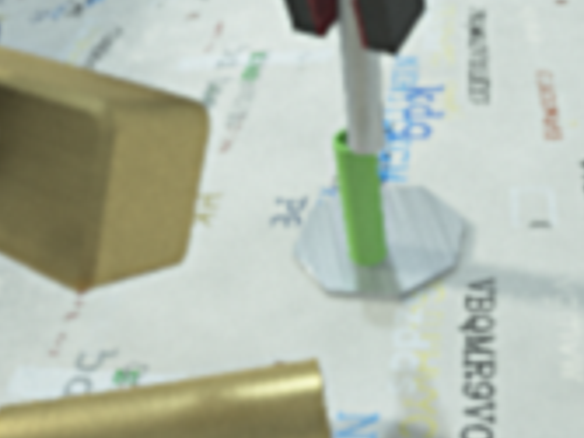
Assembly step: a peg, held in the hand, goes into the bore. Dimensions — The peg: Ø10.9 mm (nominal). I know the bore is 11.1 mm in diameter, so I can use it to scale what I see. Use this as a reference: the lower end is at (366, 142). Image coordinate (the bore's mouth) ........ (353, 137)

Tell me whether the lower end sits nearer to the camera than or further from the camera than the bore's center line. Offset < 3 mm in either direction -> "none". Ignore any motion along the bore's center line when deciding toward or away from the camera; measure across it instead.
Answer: nearer
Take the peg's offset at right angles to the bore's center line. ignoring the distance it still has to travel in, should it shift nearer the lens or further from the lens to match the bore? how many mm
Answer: further from the lens, 21 mm
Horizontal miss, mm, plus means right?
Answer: 4 mm
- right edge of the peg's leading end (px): (385, 141)
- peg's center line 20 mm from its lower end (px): (363, 86)
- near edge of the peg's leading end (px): (368, 154)
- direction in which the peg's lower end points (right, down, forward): [0.09, 0.67, 0.74]
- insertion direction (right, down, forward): [0.13, 0.72, 0.68]
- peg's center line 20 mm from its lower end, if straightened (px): (359, 83)
